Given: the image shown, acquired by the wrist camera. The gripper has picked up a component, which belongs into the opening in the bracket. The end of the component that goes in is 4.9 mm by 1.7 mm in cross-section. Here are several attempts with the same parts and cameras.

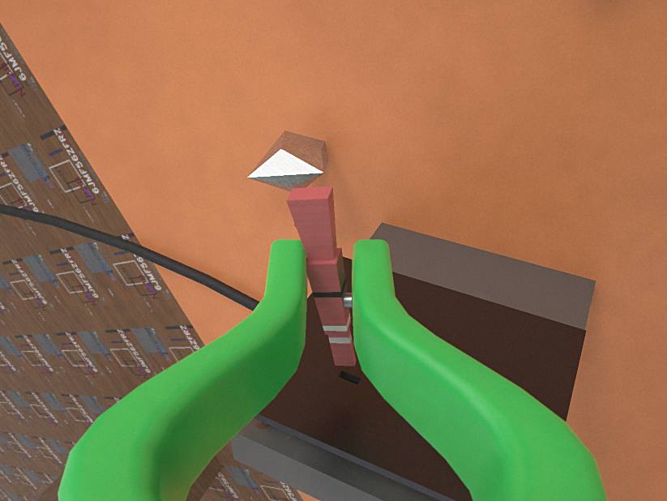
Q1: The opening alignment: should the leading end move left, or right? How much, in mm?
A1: right, 1 mm
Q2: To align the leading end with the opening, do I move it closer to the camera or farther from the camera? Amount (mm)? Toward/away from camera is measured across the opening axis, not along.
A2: farther, 4 mm
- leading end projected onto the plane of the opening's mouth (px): (344, 388)
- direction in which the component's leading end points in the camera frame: [0.19, 0.82, 0.54]

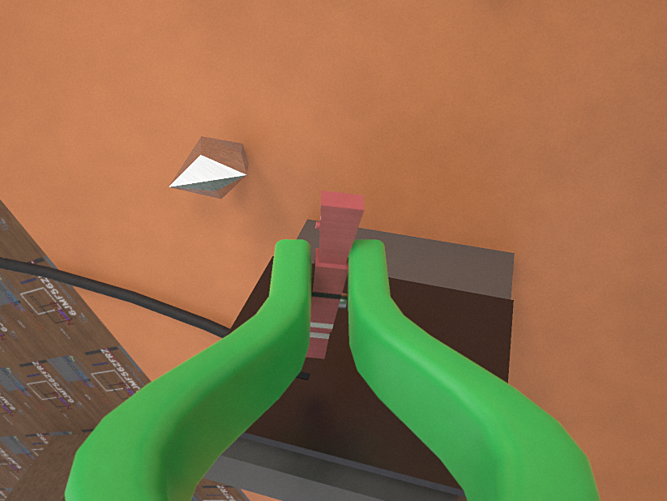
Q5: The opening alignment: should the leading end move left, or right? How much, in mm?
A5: left, 4 mm
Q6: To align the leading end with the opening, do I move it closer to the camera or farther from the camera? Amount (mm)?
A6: farther, 1 mm
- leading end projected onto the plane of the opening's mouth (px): (315, 378)
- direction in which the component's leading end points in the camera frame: [-0.11, 0.76, 0.64]
